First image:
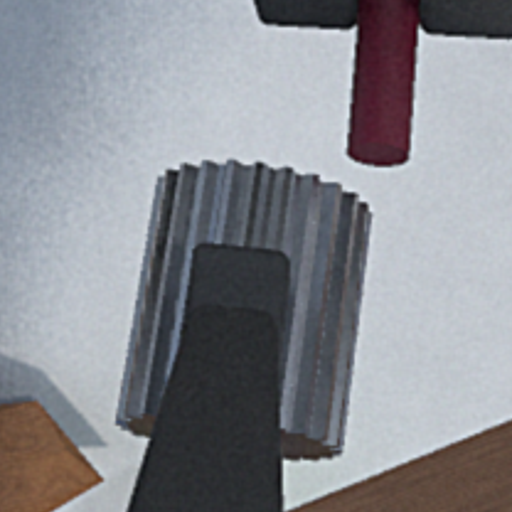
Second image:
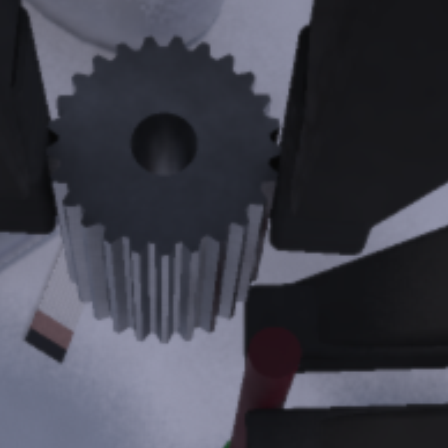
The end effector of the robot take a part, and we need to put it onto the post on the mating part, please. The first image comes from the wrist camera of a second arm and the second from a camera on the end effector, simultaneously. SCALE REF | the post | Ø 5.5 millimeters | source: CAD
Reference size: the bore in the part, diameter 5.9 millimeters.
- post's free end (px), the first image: [378, 155]
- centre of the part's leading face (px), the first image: [264, 202]
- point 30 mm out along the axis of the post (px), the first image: [351, 502]
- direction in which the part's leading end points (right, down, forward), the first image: [0.11, -0.96, 0.26]
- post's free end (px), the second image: [274, 352]
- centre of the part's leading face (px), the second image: [163, 250]
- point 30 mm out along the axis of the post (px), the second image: [302, 248]
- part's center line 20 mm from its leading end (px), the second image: [164, 159]
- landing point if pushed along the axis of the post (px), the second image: [163, 253]
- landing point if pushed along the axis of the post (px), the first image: [265, 193]

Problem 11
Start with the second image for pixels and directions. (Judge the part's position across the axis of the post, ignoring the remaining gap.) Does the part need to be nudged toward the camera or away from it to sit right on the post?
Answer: Toward it

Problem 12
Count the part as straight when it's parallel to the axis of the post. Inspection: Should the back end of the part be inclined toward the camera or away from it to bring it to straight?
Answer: The back end should be inclined 3° toward the camera.

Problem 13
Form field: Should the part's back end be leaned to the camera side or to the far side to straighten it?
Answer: The back end should be leaned 3° to the camera side.
